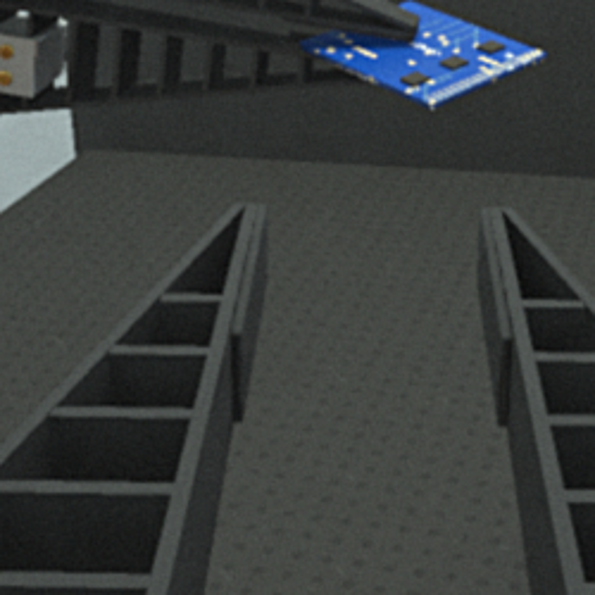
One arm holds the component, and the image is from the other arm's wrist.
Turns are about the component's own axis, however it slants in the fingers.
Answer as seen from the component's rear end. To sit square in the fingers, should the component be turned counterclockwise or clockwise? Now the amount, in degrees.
12° counterclockwise
